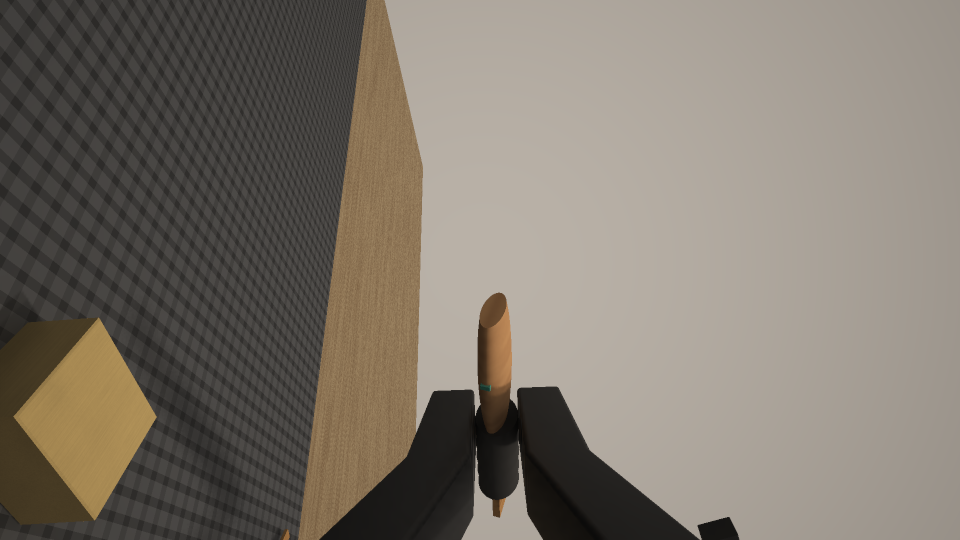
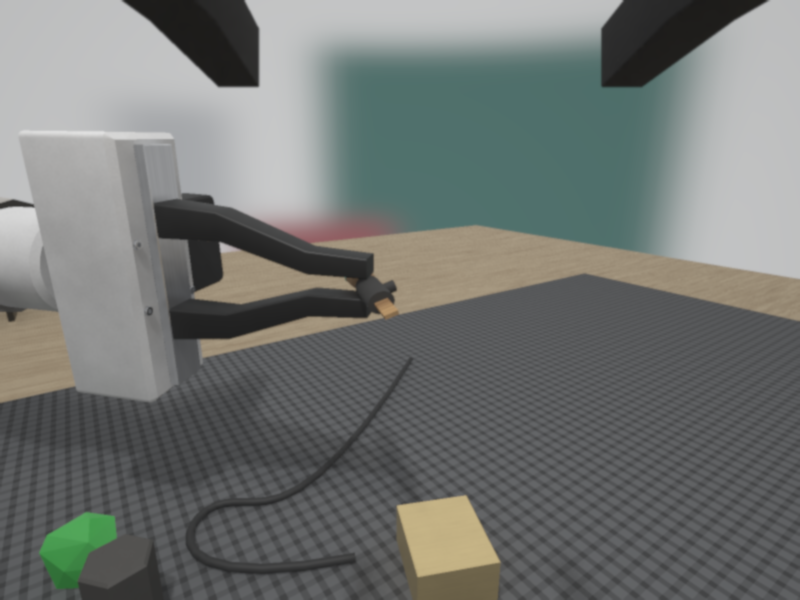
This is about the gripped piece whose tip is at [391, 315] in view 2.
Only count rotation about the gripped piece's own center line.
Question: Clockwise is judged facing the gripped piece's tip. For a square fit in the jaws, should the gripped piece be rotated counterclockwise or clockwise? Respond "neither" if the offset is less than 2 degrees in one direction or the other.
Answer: Clockwise
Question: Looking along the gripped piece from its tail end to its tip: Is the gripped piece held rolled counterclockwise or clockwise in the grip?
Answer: Clockwise
